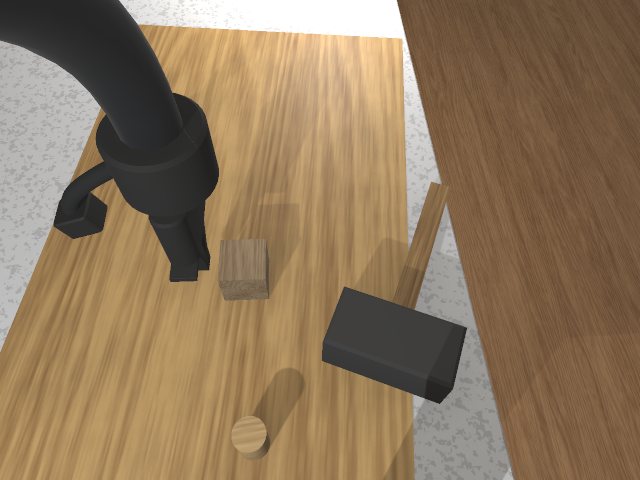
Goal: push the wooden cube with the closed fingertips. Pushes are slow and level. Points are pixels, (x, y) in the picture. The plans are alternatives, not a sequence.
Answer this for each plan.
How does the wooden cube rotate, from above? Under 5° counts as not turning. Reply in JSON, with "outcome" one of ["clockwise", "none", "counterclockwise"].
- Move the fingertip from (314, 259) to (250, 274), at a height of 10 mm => {"outcome": "none"}
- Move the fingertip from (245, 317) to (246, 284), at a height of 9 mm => {"outcome": "none"}
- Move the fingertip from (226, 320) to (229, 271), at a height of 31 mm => {"outcome": "clockwise"}
